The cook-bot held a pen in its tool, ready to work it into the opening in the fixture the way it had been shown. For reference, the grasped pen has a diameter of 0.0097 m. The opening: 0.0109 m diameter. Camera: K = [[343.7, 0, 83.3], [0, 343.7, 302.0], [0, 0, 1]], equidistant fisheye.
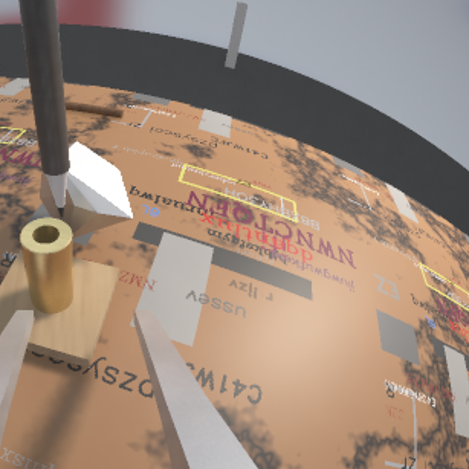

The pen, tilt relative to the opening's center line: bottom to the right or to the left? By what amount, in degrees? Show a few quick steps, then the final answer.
Bottom at (61, 216)
50 mm back along its center line: (47, 93)
If it were straight, that would be at (57, 92)
The difference has a component of 10.1 px to the left
At about 3.43 px/mm, that's 10.1 / 3.43 = 2.9 mm
Its top leans asin(2.9 / 50) = 3° that way, so its bottom points to the right
Final answer: 3° right

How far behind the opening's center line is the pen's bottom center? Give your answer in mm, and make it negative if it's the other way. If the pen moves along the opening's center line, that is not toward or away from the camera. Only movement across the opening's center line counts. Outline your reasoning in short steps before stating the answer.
Bottom at (61, 216), opening at (45, 234)
Gap along the axis ≈ 8.5 mm
Pushed straight in, it lands at (62, 232)
Its miss has a component of 0.4 px away from the viewer
Scale that way ≈ 1.71 px/mm
Offset = 0.4 / 1.71 = 0.2 mm
Final answer: 0.2

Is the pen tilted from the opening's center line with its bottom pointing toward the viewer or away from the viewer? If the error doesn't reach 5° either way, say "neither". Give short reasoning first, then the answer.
If it were straight, the pen would be seen about 49° from end-on
It's seen about 49° from end-on
Its top leans 49 - 49 = 0°
Final answer: neither

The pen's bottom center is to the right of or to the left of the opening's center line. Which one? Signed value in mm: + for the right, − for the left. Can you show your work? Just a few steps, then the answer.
Bottom at (61, 216), opening at (45, 234)
Gap along the axis ≈ 8.5 mm
Pushed straight in, it lands at (62, 232)
Its miss has a component of 16.8 px to the right
Scale that way ≈ 2.51 px/mm
Offset = 16.8 / 2.51 = 6.7 mm
Final answer: 6.7
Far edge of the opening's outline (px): (45, 225)
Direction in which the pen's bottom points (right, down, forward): [0.04, 0.56, 0.82]
